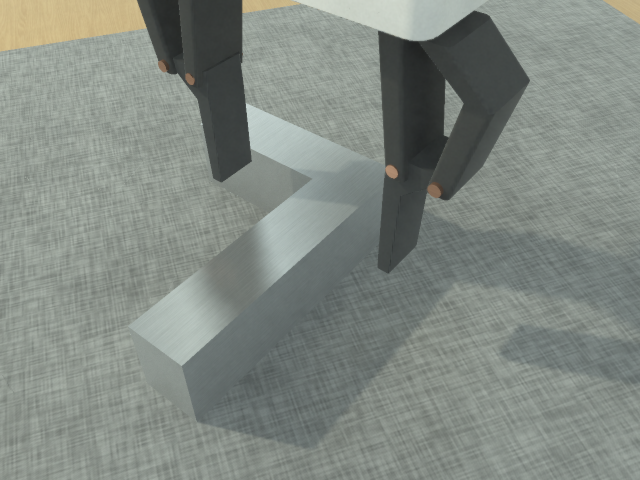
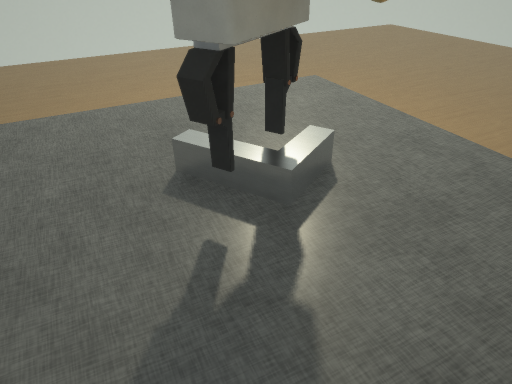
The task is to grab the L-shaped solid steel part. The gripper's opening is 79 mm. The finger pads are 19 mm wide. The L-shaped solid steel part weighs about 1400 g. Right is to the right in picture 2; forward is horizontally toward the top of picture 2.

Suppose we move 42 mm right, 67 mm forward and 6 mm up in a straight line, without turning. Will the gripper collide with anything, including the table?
No.
